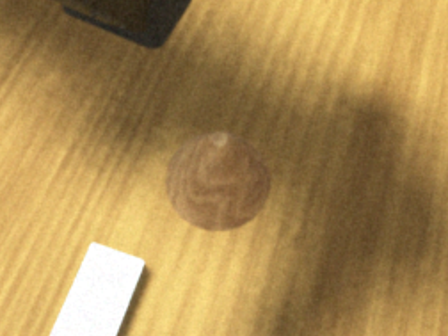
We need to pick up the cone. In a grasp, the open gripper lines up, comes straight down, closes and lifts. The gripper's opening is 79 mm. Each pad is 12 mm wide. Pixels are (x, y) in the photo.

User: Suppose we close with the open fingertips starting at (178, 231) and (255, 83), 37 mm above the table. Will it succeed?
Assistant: Yes.
